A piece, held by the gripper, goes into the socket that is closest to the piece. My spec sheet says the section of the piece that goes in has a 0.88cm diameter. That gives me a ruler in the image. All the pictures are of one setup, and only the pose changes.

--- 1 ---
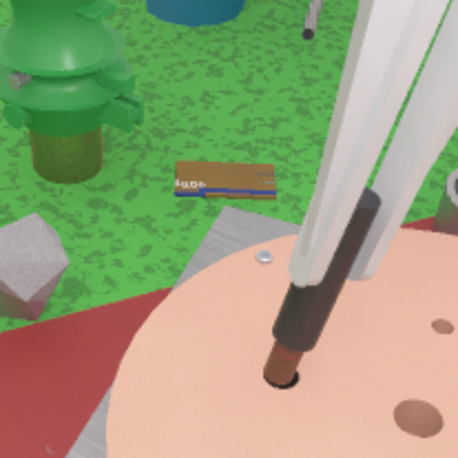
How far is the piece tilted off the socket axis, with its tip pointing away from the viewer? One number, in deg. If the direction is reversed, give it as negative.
-9

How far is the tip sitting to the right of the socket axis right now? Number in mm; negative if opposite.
-1.2

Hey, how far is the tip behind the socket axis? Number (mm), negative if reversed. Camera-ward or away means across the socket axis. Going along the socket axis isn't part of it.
-1.1

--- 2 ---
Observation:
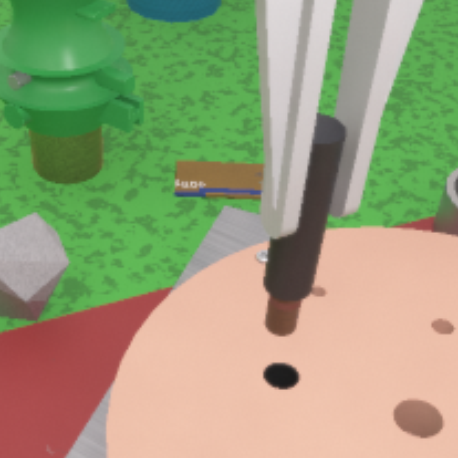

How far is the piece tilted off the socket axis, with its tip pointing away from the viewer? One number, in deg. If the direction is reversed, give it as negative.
0

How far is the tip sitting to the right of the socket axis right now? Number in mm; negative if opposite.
-2.7

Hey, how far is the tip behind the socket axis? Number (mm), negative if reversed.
0.3

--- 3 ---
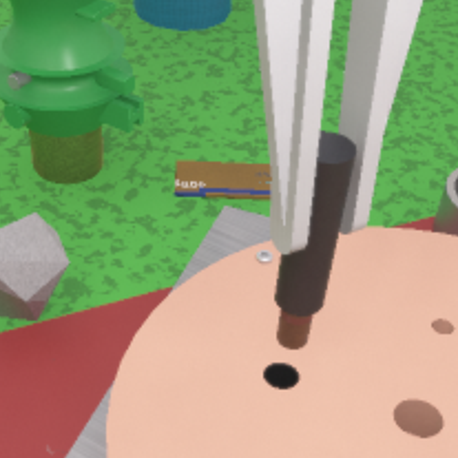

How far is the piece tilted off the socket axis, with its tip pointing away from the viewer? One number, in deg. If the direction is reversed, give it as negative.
0

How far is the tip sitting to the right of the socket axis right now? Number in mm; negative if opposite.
1.1

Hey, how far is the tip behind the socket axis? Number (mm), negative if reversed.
-0.9

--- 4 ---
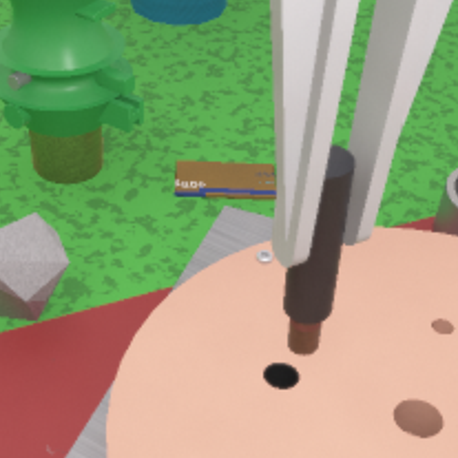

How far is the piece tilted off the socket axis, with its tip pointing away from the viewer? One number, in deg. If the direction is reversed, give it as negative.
2

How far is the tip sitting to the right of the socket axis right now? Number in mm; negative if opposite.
4.4

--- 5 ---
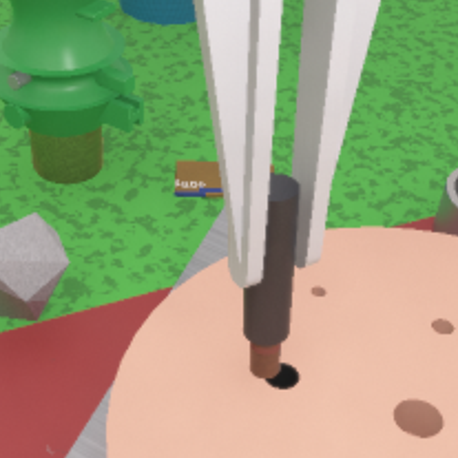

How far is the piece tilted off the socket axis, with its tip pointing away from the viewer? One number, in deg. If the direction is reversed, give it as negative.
-3

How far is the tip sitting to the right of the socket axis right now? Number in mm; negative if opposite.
-5.2

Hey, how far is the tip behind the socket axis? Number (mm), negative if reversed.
0.4

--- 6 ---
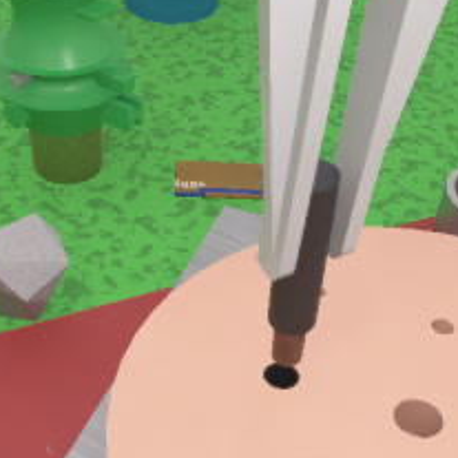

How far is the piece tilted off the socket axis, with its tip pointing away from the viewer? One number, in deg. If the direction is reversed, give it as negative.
2

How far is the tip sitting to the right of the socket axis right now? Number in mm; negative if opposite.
0.5

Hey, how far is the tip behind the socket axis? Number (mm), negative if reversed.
-2.1

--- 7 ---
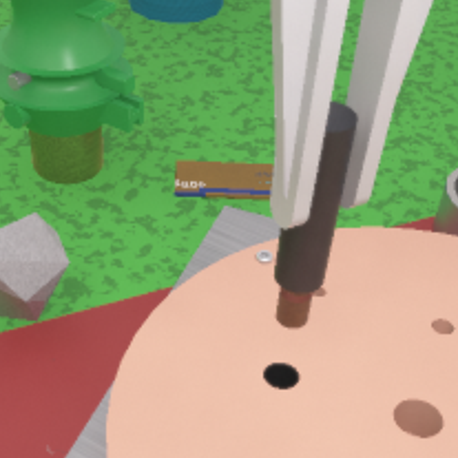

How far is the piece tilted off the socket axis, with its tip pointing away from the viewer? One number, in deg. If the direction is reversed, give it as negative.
0

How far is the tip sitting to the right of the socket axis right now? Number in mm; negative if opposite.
0.0

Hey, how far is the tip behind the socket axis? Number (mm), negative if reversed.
0.0

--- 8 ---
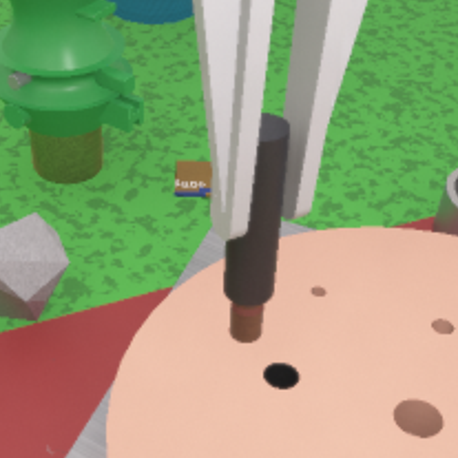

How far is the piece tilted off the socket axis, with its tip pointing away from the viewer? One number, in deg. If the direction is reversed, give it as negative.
-2

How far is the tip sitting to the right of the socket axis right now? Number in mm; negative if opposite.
-11.7

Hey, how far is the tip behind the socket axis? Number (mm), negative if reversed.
-5.5
